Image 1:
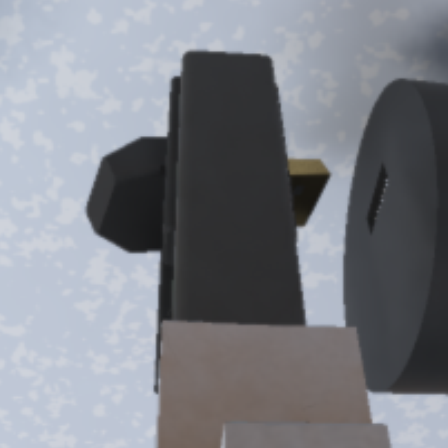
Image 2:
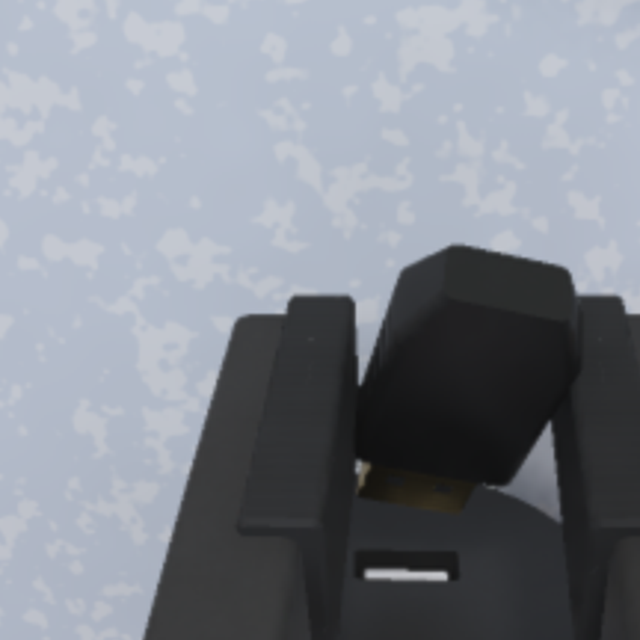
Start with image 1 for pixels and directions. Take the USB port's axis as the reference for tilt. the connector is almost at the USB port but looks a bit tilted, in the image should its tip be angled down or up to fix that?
its tip should be angled down.
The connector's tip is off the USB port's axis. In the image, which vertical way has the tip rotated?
Up
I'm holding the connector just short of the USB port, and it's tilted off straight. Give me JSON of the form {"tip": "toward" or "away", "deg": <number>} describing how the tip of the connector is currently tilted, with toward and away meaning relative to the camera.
{"tip": "away", "deg": 26}
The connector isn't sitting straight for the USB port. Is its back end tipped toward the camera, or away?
Toward
